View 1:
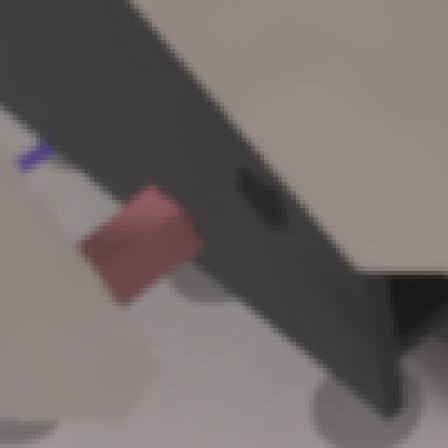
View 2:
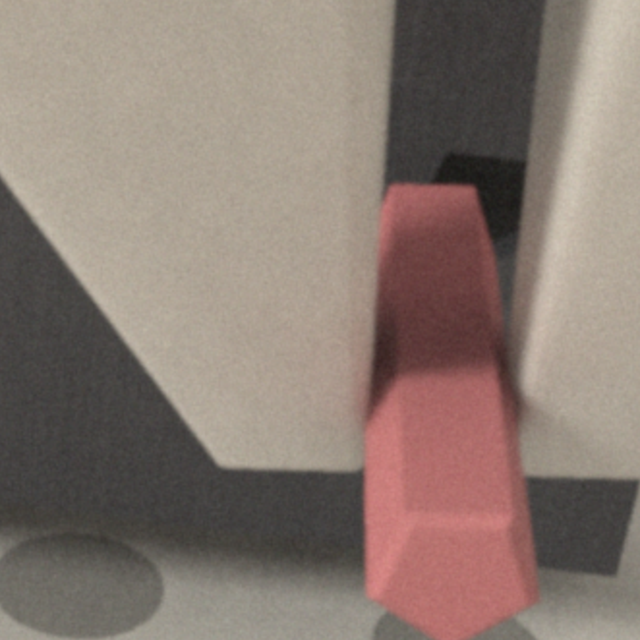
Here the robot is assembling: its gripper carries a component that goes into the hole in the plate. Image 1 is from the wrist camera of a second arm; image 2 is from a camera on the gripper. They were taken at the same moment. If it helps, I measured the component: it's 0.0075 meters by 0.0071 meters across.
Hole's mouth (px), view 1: (264, 202)
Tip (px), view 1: (177, 218)
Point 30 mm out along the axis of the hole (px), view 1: (17, 401)
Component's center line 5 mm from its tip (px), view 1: (137, 249)
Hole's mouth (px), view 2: (480, 210)
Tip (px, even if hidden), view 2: (429, 233)
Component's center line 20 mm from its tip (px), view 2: (442, 412)
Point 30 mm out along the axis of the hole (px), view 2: (510, 487)
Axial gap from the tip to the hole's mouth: 7.5 mm
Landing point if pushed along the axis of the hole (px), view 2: (426, 176)
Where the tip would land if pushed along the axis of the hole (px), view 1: (236, 172)
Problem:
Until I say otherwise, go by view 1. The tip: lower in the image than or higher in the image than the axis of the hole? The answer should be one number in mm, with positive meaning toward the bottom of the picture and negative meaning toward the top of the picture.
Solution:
-4.0
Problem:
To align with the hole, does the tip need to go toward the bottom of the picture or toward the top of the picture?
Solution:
Down
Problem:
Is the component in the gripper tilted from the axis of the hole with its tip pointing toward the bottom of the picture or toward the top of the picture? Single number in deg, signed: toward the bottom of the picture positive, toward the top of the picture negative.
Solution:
+1
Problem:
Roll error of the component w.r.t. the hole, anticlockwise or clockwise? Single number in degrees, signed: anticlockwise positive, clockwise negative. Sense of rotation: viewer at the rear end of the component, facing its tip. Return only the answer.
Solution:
+6
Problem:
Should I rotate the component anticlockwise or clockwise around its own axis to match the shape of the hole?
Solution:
Clockwise
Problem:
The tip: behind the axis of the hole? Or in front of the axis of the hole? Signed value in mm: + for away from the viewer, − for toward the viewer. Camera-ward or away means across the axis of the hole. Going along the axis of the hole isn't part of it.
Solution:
+0.6
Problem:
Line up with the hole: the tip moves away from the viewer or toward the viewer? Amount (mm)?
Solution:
0.6 mm toward
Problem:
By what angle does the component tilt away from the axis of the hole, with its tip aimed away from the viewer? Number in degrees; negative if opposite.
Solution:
+1
